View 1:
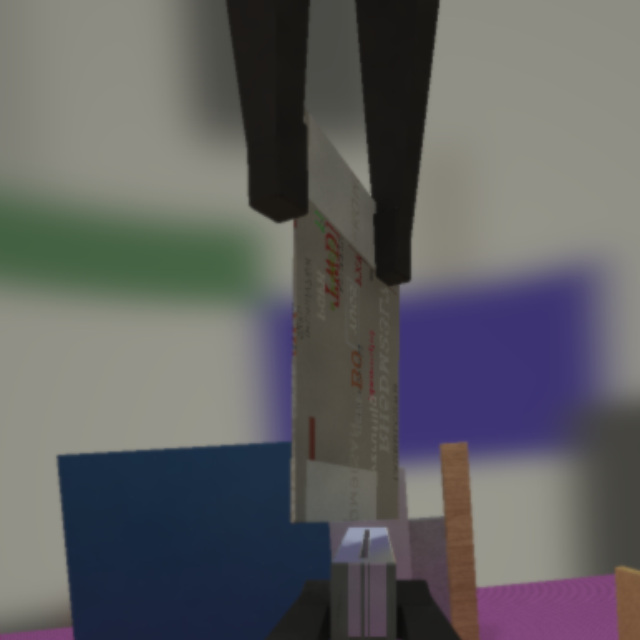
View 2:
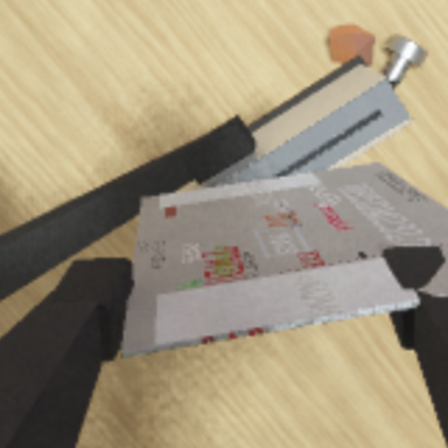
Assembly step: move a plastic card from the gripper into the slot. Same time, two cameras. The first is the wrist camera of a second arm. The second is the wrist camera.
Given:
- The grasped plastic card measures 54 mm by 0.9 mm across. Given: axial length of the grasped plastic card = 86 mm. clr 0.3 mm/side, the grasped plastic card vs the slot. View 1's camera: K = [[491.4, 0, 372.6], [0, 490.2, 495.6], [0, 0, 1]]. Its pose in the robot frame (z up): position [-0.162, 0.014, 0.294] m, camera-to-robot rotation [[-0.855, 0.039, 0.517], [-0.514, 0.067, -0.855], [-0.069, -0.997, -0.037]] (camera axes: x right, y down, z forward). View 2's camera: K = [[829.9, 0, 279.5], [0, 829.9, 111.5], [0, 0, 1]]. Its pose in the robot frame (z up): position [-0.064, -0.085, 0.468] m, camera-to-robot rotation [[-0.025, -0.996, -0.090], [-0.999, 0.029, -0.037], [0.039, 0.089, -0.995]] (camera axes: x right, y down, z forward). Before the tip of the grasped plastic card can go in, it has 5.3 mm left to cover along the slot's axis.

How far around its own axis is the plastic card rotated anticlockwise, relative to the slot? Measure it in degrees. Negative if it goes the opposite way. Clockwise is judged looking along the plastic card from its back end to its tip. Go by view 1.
-25

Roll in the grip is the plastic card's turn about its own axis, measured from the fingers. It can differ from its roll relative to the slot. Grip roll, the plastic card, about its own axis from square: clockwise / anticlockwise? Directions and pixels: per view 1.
Anticlockwise

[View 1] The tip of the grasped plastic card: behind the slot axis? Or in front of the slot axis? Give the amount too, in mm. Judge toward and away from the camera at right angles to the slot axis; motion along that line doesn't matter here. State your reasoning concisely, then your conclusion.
View 1: tip at (355, 520), slot at (366, 540)
View 2: tip at (262, 181), slot at (281, 175)
Let g be the gap along the axis, d the offset away from view 1's camera, and s the offset to the right in view 1
s ≈ -2.6 mm
In view 1 it looks 4.8 mm out along the axis: 0.99 g + 0.13 d = 4.8
In view 2 it looks -4.4 mm across the axis (right is positive): 0.97 d + 0.26 s = -4.4
Solving: g = 5.4 mm, d = -3.8 mm
Answer: In front, 3.8 mm

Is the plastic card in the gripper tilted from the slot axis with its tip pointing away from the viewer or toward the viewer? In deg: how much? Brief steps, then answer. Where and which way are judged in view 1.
If it were straight, the plastic card would be seen about 85° from end-on
It's seen about 89° from end-on
Its back end leans 89 - 85 = 4° away from the viewer, so its tip points toward the viewer
Answer: Toward, 4°
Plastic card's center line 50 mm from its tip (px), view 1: (356, 320)
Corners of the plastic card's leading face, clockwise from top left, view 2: (148, 196), (372, 162), (373, 166), (148, 200)
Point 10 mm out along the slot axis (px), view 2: (284, 186)
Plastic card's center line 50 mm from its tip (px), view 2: (297, 240)
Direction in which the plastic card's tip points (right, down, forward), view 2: [-0.13, -0.11, 0.98]
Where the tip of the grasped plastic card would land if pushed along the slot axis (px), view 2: (261, 176)
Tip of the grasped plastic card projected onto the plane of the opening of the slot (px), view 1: (355, 542)
